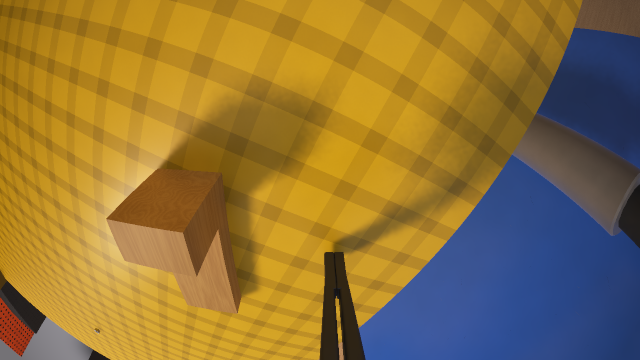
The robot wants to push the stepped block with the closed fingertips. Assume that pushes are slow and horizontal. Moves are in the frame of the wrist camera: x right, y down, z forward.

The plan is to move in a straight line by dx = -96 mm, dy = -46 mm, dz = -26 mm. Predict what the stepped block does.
It slides, and turns counterclockwise by about 40° (seen from above).

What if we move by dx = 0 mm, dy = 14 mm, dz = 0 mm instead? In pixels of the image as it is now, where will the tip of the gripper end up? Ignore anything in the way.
(333, 278)

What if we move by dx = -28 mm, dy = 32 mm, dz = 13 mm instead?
(291, 294)
